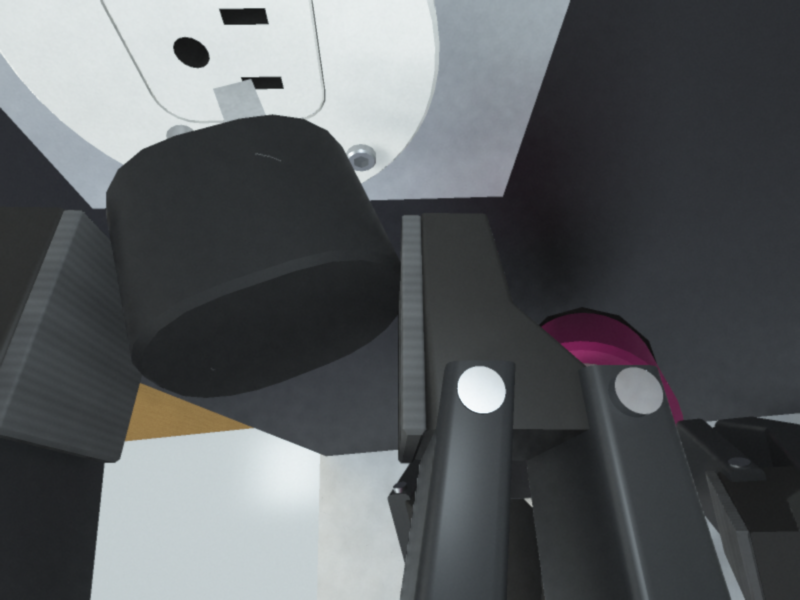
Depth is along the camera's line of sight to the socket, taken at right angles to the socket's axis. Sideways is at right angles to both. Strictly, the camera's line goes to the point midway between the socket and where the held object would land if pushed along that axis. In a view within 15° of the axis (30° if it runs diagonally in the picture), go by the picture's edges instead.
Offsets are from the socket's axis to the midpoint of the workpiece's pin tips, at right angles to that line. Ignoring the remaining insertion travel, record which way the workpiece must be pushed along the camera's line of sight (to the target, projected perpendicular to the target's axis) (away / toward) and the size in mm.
Toward, 4.9 mm

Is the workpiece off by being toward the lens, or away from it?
Away from the lens, 4.9 mm.

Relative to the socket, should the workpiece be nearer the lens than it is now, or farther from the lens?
Nearer

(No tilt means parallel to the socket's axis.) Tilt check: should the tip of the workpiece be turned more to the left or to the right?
right

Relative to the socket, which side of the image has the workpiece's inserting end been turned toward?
Left

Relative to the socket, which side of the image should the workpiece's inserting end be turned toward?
Right
